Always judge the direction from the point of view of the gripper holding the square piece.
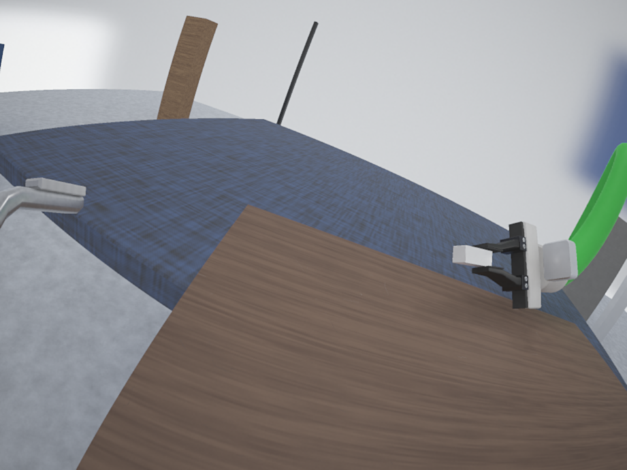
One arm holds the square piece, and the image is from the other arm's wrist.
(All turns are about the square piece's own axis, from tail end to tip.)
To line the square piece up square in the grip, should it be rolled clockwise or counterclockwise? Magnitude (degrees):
clockwise, 6°
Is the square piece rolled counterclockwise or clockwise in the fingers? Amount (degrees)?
counterclockwise, 6°
